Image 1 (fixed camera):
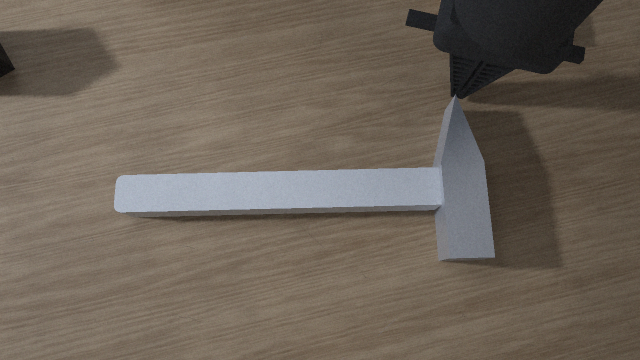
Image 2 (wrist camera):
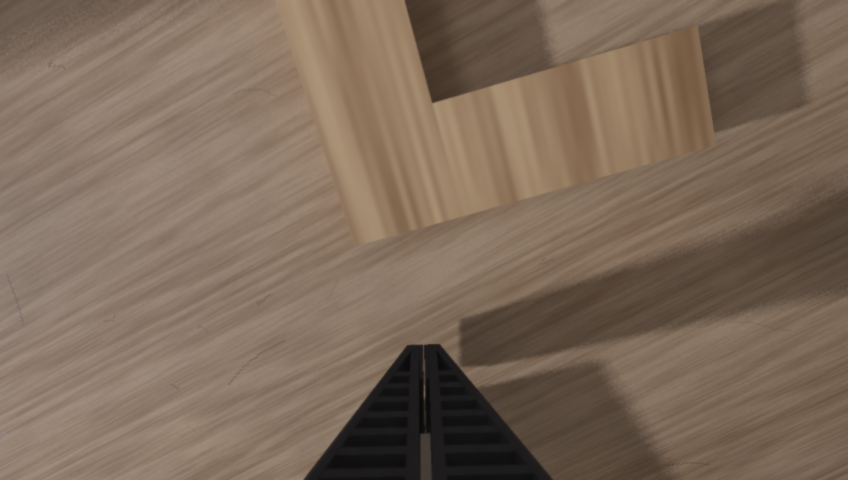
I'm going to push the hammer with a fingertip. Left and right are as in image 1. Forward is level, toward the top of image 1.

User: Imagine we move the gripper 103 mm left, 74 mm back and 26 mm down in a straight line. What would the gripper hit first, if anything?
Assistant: The hammer
